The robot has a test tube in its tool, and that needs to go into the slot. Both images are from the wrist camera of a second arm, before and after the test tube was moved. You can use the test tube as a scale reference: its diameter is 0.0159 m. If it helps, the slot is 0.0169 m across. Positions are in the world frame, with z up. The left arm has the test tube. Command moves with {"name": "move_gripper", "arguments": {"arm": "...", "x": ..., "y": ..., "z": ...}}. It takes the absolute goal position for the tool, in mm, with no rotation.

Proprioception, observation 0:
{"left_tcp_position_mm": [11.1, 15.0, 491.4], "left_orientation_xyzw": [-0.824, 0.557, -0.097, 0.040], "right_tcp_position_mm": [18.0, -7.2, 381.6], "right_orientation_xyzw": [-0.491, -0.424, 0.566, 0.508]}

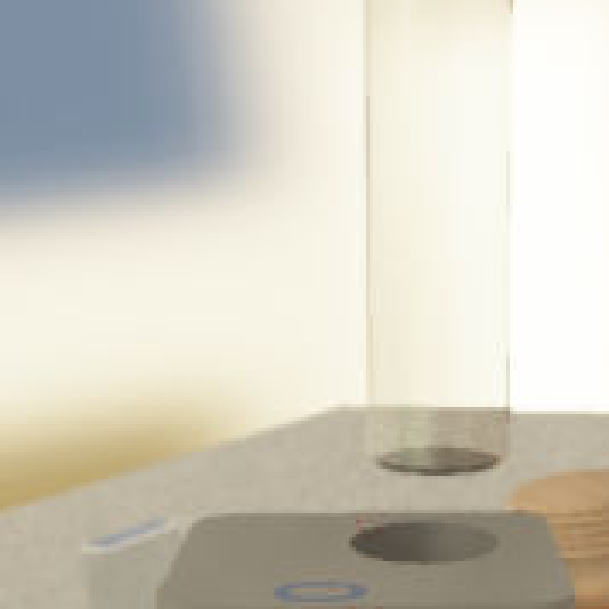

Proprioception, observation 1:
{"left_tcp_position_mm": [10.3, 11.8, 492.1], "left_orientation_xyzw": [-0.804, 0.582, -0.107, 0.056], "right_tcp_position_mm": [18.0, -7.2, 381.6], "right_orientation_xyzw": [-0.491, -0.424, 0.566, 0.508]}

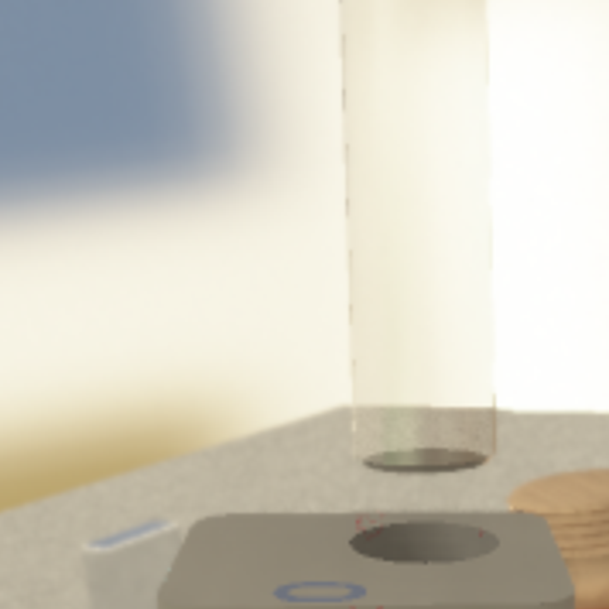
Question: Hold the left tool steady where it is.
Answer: {"name": "move_gripper", "arguments": {"arm": "left", "x": 10.3, "y": 11.8, "z": 492.1}}
